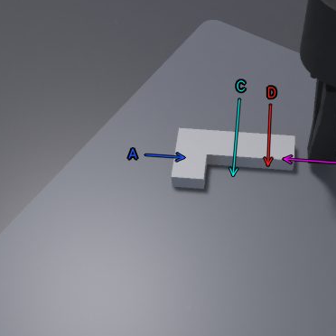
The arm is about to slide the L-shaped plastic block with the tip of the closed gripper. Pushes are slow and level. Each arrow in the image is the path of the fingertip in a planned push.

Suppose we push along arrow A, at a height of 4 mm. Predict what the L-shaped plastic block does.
It slides along with almost no turn.
